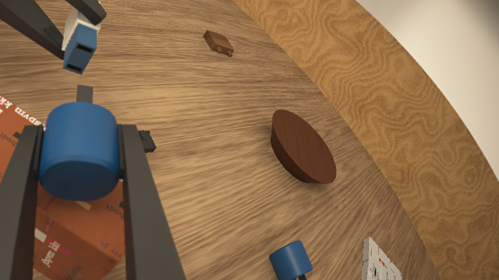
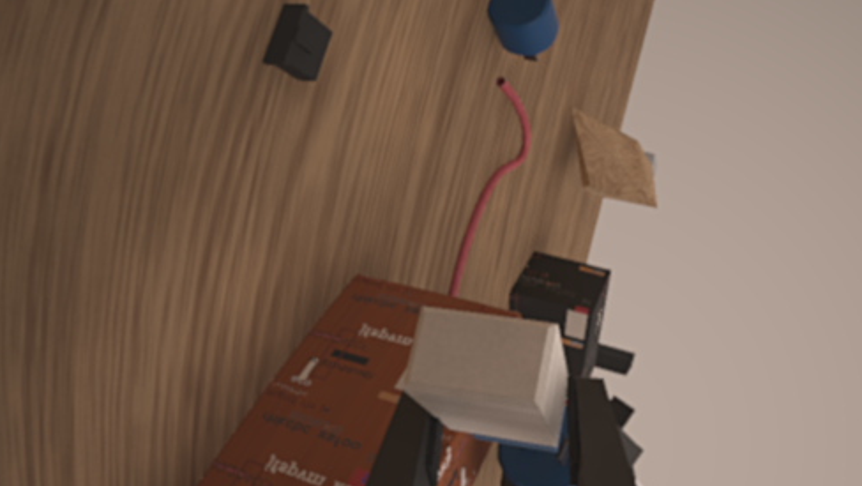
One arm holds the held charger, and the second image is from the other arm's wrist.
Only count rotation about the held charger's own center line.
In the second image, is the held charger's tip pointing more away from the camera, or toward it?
toward
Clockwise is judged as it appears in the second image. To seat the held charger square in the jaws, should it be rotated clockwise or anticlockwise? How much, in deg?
clockwise, 12°
